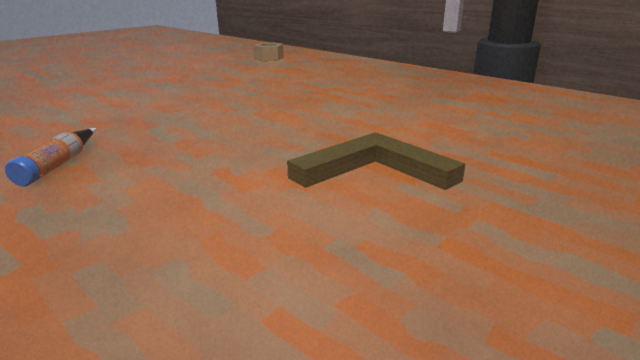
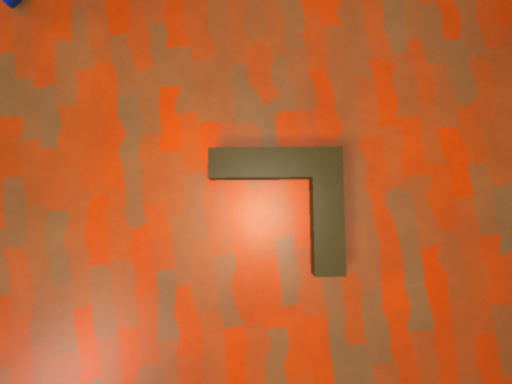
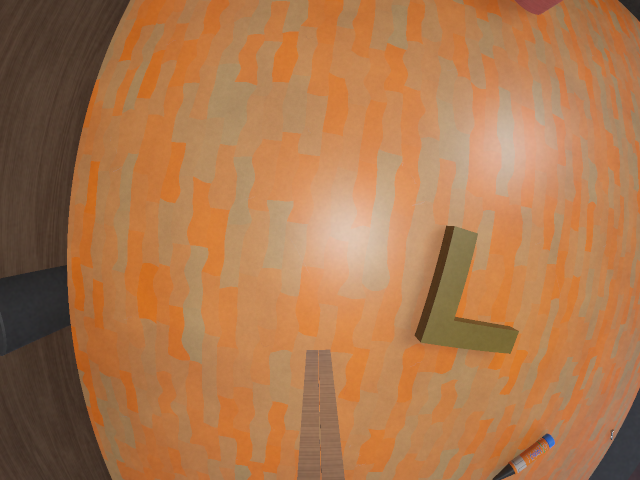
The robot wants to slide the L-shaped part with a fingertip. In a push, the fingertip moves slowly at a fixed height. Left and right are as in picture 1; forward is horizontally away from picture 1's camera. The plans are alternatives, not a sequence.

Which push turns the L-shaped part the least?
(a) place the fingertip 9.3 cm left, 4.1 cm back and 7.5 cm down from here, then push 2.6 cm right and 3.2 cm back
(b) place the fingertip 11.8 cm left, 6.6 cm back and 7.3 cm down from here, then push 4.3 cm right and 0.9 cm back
(a)
